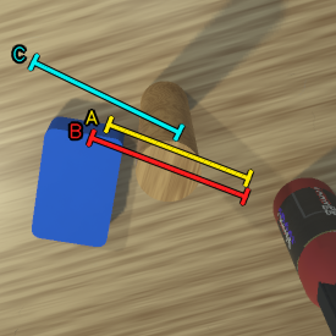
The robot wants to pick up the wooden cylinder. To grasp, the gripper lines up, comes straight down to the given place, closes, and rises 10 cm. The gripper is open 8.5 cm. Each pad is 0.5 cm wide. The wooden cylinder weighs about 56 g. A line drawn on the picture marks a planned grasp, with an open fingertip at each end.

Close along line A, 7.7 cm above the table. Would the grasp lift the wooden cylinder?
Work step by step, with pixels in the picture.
Open fingertips: (108, 124) and (248, 178)
Way in: clear.
The fingers overlap it by 3.2 cm from their tips.
Width at the pads: 3.5 cm
Once gripped, the pads press on it head-on.
Weight: about 56 g
Center of mass: (166, 132), 0.0 cm horizontally from the middle of where it's gripped
The pads can hold that.
Answer: Yes
